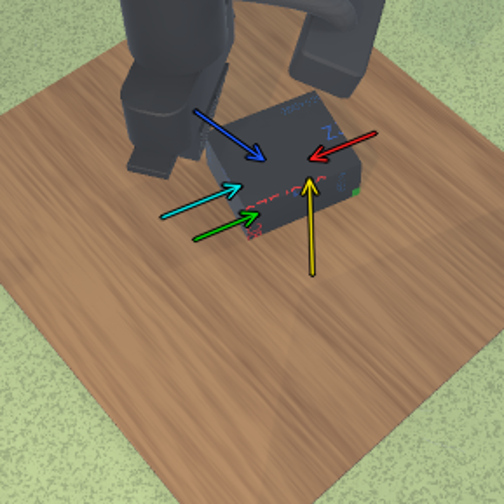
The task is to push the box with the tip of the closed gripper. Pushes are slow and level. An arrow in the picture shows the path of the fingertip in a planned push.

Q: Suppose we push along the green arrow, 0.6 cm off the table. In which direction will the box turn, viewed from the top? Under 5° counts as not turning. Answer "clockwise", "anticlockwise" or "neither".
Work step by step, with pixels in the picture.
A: The push goes from [194, 239] to [256, 214].
In the picture, it goes mostly right.
The center of mass is at [282, 163]. Projected to the push's height, it's at [282, 174].
The push's line passes below the center of mass.
Pushing right, below the center of mass, turns it counterclockwise.
Answer: anticlockwise
